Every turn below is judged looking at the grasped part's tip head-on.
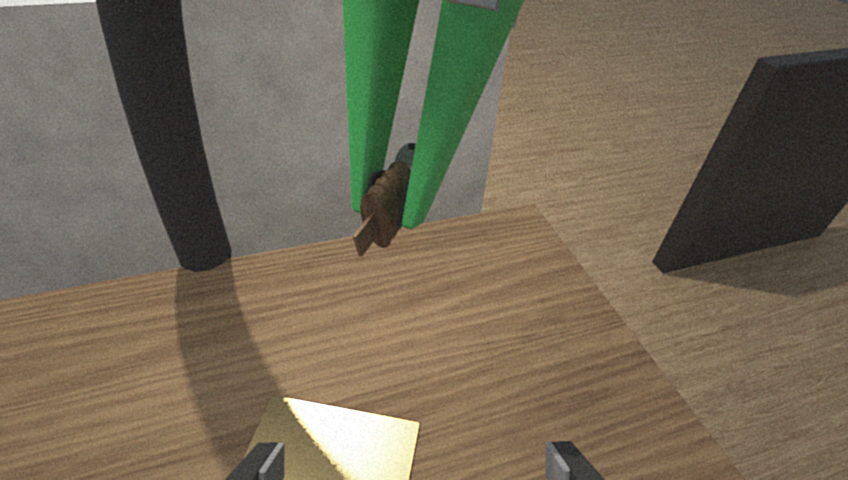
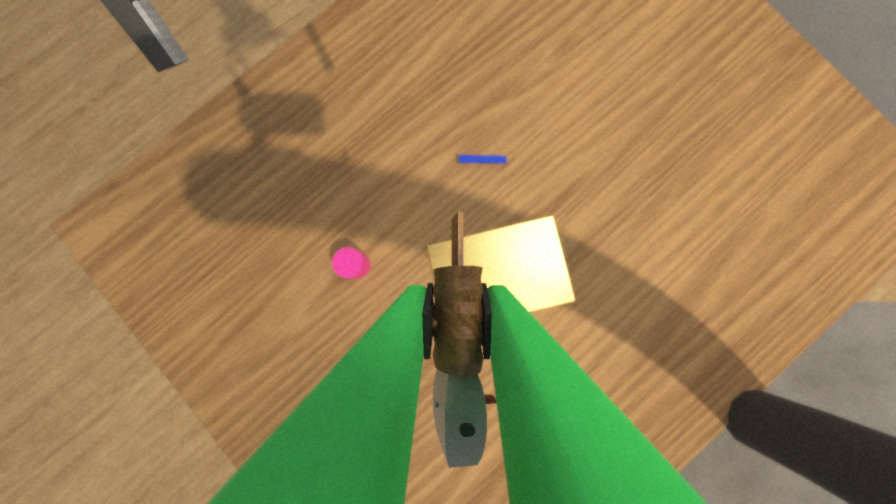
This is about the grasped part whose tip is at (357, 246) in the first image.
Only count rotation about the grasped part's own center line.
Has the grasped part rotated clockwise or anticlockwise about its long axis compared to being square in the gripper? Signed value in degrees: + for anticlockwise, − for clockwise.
11
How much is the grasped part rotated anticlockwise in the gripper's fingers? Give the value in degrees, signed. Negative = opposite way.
11
